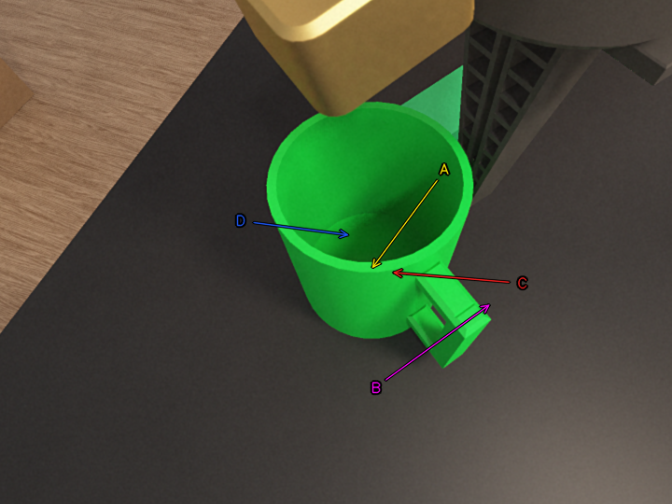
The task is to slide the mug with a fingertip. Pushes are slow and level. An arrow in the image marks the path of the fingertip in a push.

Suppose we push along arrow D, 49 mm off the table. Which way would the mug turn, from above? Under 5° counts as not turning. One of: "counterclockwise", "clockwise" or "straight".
straight
